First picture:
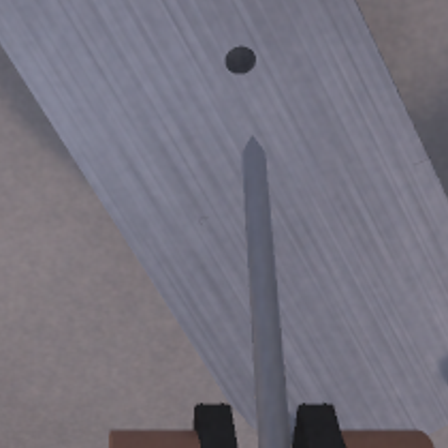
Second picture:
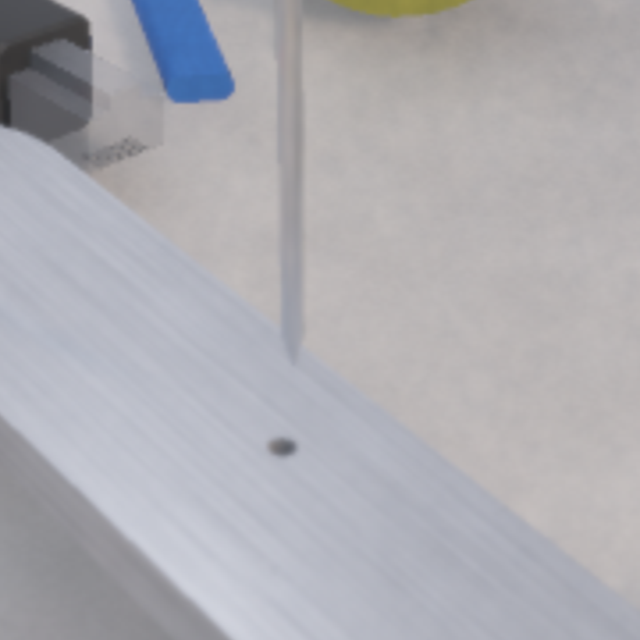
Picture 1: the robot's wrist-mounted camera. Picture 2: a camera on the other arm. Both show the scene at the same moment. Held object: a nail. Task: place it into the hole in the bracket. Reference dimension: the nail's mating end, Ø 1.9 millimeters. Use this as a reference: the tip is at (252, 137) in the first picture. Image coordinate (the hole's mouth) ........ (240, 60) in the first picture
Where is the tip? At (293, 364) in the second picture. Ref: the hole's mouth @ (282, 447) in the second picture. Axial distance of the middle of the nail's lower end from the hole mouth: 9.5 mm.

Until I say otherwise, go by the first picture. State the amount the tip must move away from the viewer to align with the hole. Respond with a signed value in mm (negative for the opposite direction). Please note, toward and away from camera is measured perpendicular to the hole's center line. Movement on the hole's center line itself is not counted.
-2.2

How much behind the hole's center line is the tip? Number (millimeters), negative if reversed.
2.2

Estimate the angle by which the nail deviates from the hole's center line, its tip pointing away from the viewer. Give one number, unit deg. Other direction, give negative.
0

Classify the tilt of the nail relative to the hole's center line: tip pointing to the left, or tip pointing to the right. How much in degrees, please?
3 degrees right

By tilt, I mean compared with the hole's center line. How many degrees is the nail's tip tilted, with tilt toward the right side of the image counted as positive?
3°
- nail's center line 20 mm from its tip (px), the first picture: (263, 287)
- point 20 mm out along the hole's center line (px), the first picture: (264, 182)
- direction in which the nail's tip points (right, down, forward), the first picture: [0.09, -0.54, 0.84]
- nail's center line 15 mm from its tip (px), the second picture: (291, 196)
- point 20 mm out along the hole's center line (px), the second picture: (292, 234)
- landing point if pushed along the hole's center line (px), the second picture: (288, 462)
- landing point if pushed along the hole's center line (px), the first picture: (242, 83)
